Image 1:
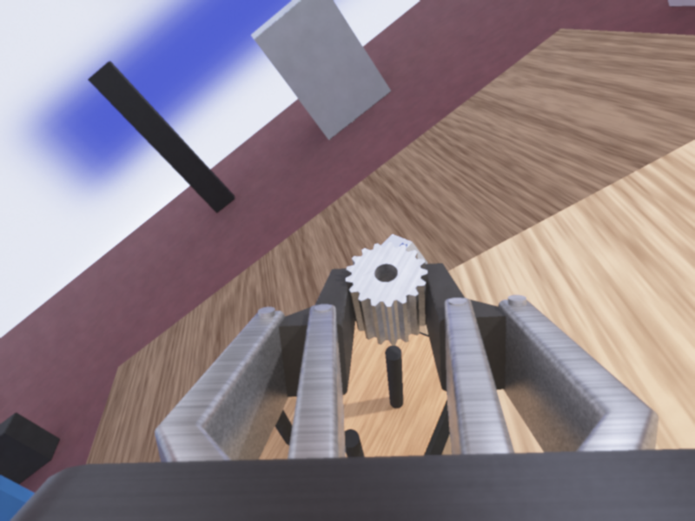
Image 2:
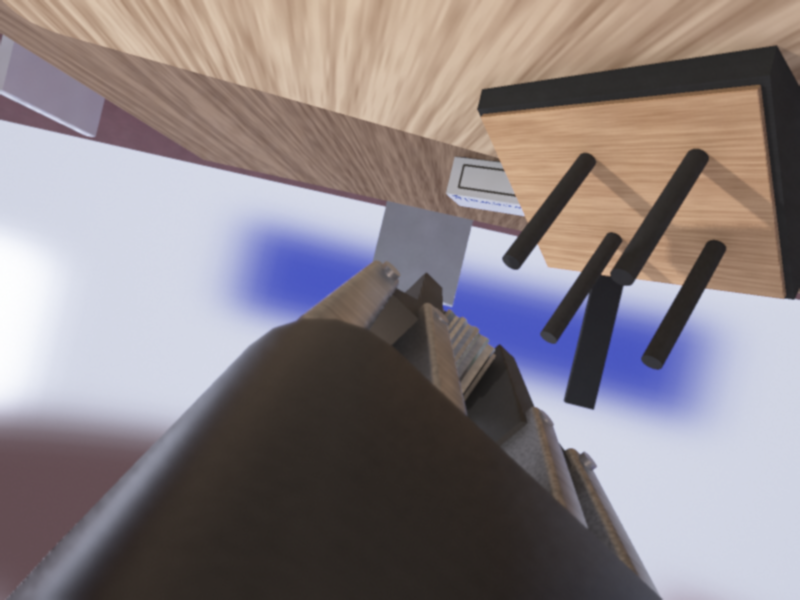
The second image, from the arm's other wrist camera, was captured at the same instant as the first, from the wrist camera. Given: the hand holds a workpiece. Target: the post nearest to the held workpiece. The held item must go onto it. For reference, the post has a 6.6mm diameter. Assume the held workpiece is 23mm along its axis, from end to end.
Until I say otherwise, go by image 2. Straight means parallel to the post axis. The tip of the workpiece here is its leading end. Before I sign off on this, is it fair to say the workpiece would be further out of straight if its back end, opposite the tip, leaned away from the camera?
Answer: Yes
